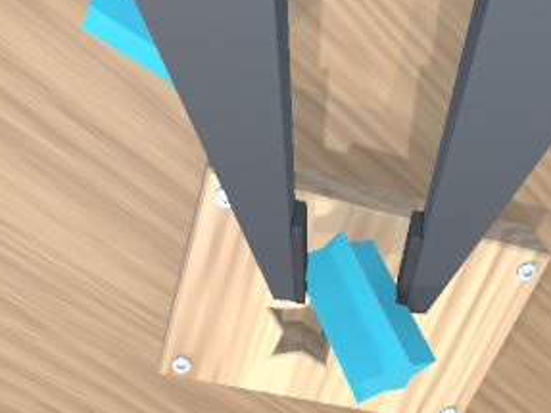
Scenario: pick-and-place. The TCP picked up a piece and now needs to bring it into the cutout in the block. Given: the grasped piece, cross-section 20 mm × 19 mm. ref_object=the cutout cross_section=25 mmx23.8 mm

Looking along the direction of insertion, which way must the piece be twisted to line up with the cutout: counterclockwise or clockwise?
clockwise

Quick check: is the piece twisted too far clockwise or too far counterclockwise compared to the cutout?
counterclockwise

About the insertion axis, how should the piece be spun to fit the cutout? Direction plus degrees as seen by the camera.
CW 13°

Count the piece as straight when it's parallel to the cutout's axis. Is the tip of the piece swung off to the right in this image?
No.

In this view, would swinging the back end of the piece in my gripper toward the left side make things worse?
No

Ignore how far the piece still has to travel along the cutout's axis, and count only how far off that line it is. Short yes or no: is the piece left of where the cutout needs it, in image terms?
No

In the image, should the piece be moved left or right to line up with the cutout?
Left

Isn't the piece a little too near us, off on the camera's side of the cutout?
Yes

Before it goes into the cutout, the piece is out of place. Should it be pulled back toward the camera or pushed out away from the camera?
Pushed out

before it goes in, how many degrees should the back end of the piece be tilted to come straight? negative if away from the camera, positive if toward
+30°
